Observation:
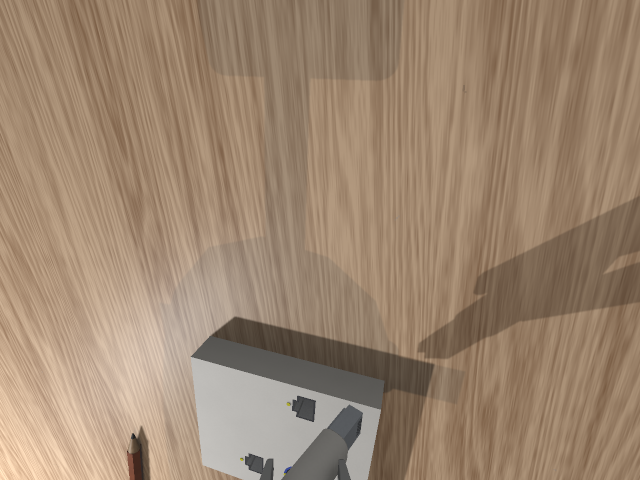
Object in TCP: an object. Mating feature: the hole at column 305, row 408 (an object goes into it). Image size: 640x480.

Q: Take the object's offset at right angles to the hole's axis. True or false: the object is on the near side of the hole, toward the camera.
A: True
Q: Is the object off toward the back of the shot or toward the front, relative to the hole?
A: Toward the front
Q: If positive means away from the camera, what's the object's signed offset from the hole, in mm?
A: -15.4 mm
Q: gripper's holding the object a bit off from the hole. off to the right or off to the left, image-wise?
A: to the right
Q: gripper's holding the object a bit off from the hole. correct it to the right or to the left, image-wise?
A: to the left
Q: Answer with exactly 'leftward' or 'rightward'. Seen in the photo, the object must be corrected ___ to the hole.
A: leftward
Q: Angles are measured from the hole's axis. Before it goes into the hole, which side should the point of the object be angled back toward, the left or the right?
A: It should be angled back toward the left.
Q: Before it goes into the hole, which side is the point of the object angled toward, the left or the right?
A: It's angled toward the right.
